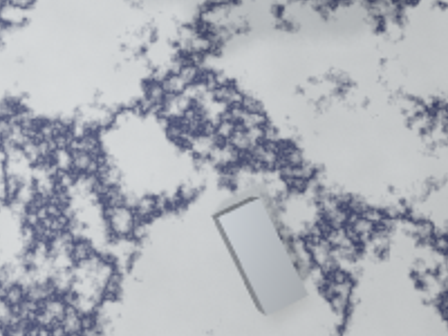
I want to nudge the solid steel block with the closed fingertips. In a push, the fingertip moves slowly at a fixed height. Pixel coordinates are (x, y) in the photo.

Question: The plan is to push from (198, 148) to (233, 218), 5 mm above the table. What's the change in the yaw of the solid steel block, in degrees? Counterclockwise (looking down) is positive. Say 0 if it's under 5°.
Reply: 0
